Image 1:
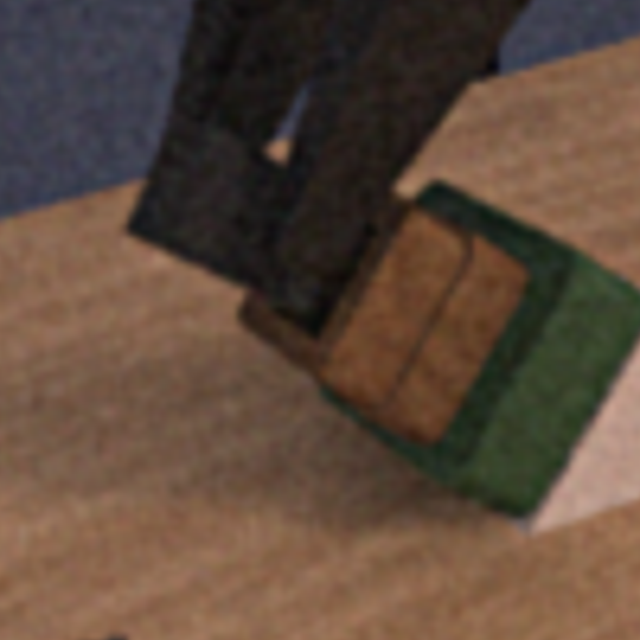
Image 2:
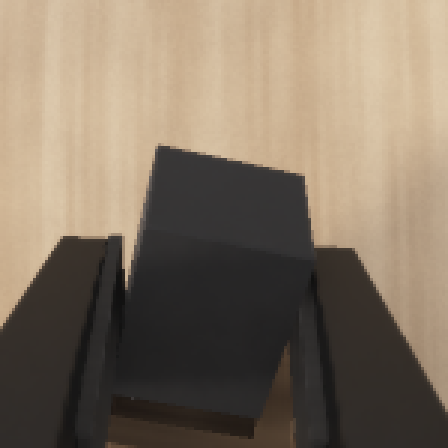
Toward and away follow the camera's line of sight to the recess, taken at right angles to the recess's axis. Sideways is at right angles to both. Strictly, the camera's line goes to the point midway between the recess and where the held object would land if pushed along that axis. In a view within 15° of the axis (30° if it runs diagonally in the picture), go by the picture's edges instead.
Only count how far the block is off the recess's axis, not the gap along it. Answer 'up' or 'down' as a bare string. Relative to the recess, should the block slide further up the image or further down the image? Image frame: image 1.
down
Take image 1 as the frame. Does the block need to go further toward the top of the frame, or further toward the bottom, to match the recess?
Further toward the bottom
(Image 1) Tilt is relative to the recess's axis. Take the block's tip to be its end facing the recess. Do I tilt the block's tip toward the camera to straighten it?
No.
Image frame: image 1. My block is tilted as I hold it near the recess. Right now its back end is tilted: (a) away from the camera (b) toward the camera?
a
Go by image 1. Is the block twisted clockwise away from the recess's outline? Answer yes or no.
No
